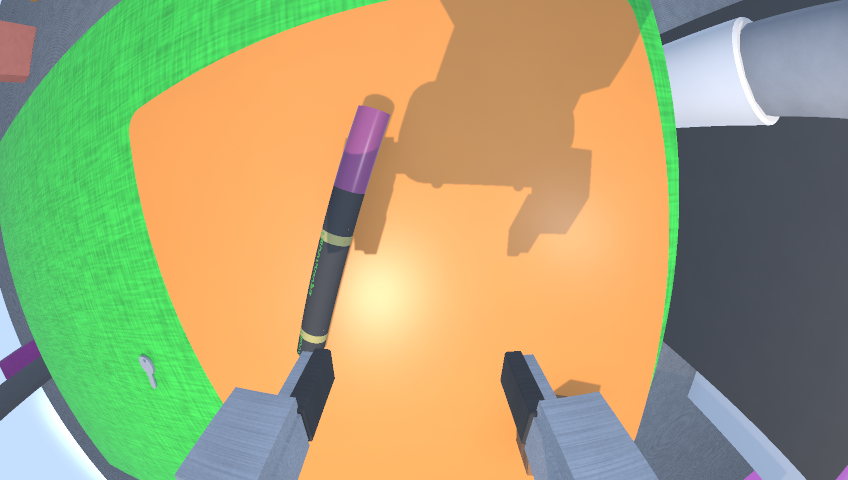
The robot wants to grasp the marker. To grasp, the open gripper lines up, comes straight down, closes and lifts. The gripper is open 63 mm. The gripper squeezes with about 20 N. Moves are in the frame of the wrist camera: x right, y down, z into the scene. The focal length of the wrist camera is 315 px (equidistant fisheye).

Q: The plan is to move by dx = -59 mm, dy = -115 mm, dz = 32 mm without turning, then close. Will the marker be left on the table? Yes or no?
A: Yes
